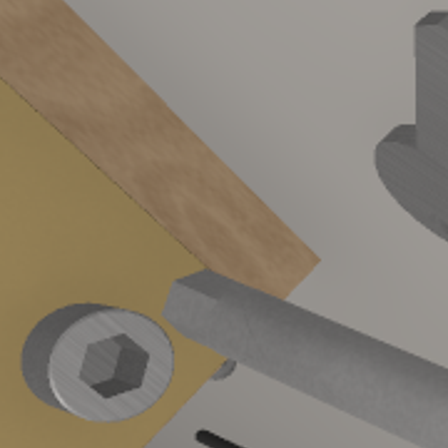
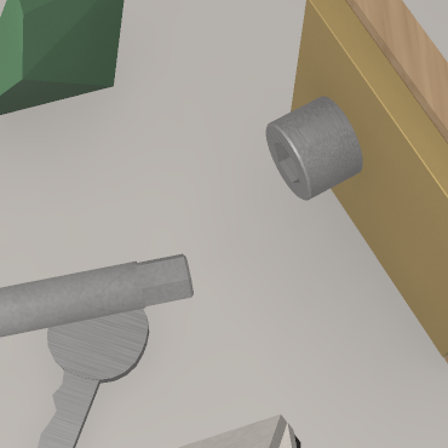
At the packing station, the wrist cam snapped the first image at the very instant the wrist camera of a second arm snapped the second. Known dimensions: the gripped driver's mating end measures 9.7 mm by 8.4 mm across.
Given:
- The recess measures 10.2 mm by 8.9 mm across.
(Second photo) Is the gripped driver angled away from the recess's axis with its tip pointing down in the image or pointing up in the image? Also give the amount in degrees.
17° down
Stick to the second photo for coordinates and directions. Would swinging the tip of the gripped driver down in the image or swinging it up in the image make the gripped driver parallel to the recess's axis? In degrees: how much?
17° up
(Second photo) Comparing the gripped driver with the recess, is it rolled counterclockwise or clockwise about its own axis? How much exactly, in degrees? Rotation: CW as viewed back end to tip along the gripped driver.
2° counterclockwise
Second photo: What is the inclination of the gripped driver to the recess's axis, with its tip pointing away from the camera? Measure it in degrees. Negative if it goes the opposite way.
-6
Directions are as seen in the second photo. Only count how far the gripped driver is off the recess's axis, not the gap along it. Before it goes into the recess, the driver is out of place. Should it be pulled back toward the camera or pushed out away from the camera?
Pulled back
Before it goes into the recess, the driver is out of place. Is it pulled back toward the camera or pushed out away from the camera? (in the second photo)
Pushed out
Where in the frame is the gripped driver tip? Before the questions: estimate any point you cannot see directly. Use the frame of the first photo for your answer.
(192,301)
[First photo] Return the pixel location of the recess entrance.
(114,366)
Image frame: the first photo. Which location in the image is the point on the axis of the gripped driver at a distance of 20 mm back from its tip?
(290,344)
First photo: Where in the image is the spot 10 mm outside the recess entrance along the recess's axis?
(141,373)
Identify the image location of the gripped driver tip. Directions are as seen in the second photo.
(189,274)
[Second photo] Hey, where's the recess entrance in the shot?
(286,162)
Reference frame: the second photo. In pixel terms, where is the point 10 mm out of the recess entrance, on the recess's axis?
(244,185)
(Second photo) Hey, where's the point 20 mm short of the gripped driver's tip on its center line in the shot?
(91,294)
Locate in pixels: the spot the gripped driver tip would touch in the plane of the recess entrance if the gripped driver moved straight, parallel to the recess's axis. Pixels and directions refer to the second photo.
(304,212)
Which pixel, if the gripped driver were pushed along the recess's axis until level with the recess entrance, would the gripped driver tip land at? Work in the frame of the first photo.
(114,287)
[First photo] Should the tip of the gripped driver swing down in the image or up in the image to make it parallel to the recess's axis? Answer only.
Down
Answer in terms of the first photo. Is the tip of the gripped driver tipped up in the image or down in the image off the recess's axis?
Up
